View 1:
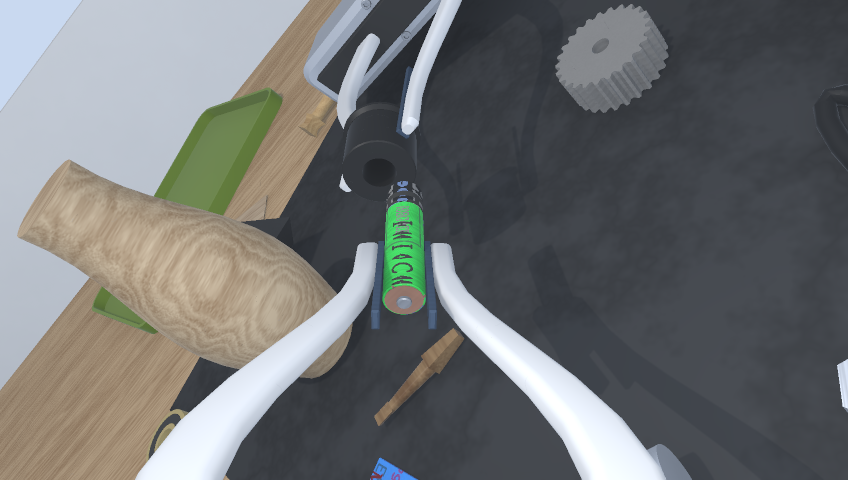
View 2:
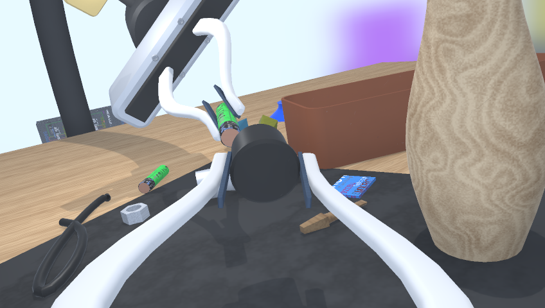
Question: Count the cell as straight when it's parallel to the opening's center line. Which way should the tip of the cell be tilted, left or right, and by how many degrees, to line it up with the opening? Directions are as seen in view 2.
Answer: Left, 2 degrees
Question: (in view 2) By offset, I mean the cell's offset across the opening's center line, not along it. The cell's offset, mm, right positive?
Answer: -11.6 mm
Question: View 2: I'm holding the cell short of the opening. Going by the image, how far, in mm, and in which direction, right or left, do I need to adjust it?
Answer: 11.6 mm, right
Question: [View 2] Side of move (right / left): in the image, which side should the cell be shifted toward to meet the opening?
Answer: Right
